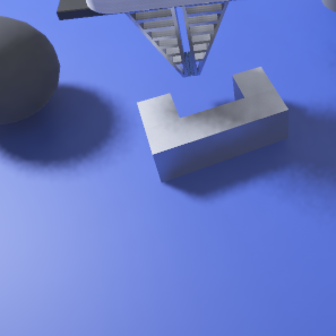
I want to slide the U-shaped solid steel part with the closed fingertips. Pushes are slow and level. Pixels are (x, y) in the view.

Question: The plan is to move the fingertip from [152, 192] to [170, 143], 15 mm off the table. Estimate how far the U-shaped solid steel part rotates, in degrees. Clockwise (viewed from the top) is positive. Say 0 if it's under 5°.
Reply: 17
